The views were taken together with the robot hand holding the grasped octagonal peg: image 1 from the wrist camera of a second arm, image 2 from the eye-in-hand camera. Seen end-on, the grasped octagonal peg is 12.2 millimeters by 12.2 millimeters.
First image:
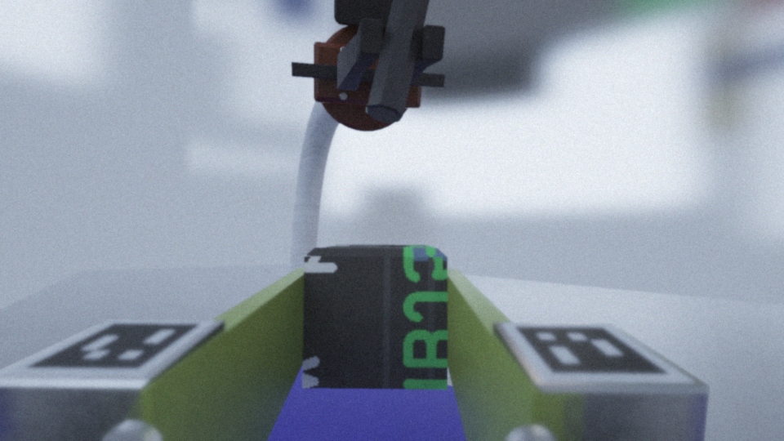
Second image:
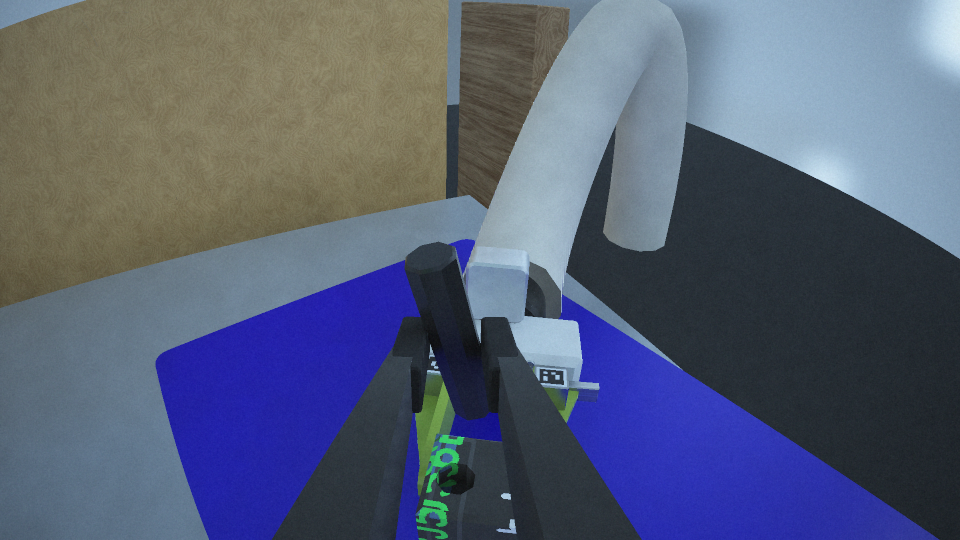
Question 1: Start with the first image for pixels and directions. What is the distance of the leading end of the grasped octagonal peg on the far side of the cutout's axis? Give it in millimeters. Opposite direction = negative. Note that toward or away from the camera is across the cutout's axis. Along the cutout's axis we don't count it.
2

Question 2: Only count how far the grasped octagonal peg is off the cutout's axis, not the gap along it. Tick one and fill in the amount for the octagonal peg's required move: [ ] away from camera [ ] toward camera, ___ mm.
Toward camera, 2 mm

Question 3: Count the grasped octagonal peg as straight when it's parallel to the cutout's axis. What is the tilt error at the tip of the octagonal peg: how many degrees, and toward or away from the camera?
5° toward the camera

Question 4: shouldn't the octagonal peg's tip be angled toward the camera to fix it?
no

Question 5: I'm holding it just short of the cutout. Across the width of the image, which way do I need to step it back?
To the right.

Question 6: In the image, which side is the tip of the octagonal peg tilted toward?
Left

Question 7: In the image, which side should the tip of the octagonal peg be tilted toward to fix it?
Right

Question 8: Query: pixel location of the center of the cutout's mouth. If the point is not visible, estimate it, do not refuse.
(402, 245)

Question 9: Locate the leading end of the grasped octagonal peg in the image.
(383, 115)

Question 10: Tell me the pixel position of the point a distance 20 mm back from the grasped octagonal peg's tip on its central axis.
(396, 61)

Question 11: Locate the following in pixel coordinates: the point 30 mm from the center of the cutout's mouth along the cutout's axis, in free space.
(402, 154)

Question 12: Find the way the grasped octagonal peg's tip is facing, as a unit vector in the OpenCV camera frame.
[-0.22, 0.97, -0.13]

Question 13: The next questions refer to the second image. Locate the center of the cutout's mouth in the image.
(455, 478)

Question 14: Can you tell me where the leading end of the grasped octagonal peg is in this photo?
(475, 404)

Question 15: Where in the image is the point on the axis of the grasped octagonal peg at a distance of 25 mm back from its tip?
(456, 346)

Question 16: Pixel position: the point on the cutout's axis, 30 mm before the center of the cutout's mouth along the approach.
(455, 427)

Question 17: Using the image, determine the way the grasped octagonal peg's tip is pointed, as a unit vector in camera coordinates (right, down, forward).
[0.19, 0.81, 0.56]

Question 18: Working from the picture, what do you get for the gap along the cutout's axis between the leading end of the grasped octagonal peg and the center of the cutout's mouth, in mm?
43 mm

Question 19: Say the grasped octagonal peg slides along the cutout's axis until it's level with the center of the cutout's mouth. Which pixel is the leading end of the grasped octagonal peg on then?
(471, 483)

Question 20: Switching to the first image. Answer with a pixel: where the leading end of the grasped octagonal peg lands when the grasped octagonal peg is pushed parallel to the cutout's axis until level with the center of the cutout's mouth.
(382, 245)
